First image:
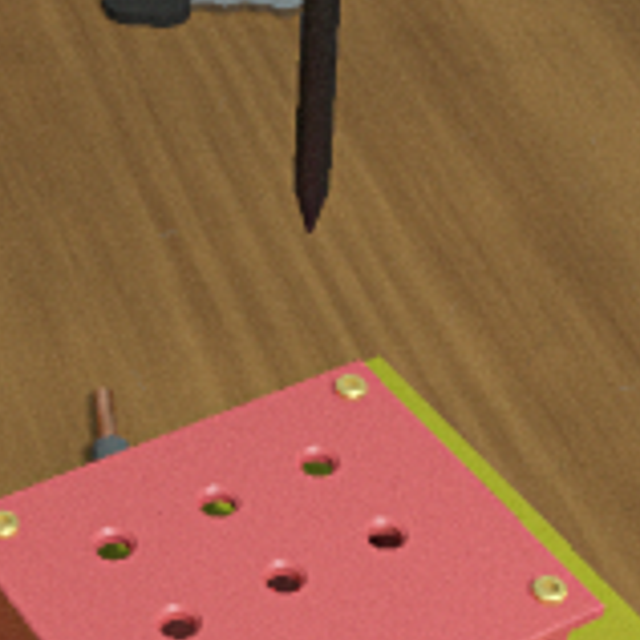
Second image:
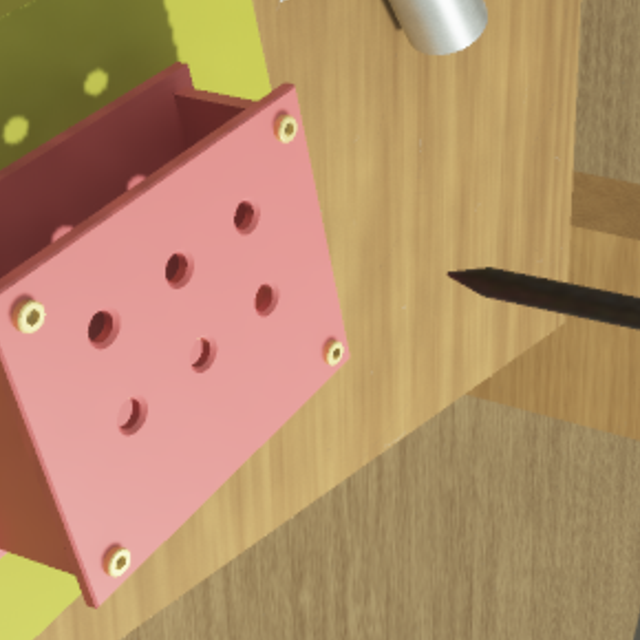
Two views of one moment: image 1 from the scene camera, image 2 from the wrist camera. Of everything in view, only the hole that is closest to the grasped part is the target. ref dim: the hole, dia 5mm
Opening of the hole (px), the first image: [317, 461]
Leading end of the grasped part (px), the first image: [309, 232]
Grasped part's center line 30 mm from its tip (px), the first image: [319, 28]
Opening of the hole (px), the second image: [247, 216]
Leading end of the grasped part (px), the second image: [448, 274]
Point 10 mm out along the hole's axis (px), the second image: [297, 227]
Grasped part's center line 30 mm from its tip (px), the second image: [623, 310]
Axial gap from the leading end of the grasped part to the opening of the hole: 41.2 mm
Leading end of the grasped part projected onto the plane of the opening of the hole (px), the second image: [229, 222]
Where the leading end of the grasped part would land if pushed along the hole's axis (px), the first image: [287, 465]

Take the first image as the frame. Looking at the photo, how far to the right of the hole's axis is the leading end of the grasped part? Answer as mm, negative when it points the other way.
-4.1

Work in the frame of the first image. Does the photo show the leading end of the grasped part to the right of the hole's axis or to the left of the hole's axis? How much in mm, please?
Left, 4.1 mm

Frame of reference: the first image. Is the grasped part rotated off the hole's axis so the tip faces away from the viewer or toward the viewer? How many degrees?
Toward, 1°

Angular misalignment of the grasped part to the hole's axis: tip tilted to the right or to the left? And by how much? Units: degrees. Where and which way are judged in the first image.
Right, 2°

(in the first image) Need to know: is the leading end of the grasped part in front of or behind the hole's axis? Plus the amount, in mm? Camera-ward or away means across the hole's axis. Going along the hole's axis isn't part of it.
In front, 1.6 mm

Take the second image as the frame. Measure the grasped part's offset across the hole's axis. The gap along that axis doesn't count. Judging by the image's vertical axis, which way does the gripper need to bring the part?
Up
